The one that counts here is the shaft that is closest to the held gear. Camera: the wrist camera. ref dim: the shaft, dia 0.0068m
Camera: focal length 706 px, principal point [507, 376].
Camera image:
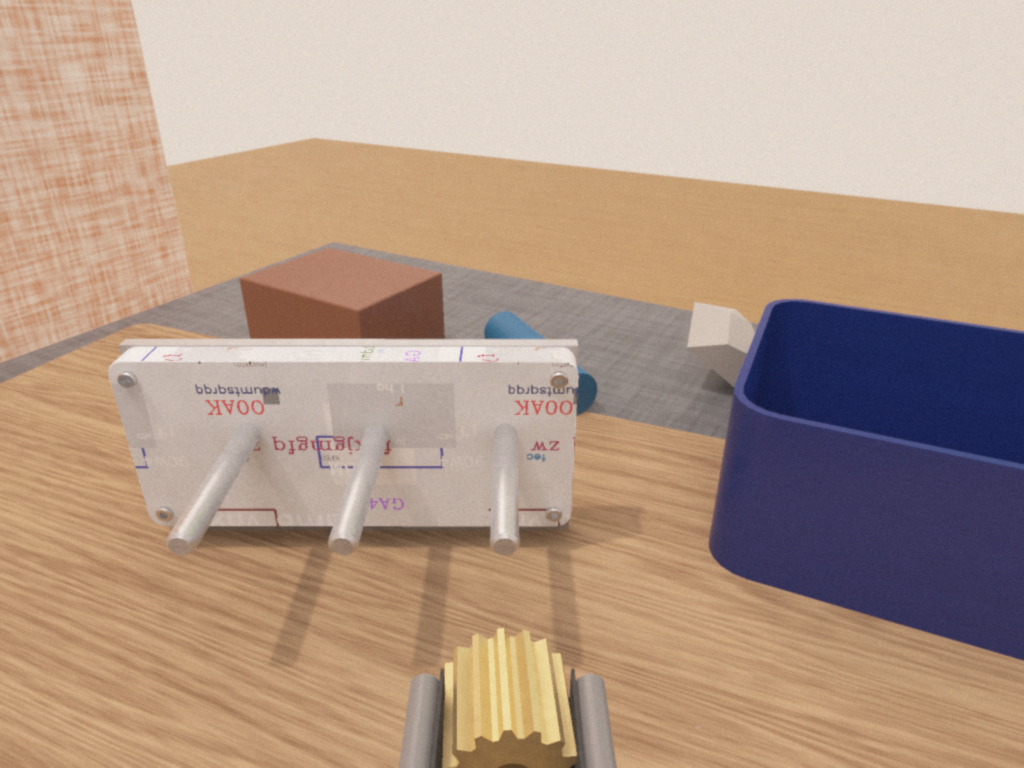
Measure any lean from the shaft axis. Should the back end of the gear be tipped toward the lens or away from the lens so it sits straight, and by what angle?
Away from the lens, 3°
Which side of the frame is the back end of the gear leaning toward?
Right
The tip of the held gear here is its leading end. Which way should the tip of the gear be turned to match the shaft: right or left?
Right
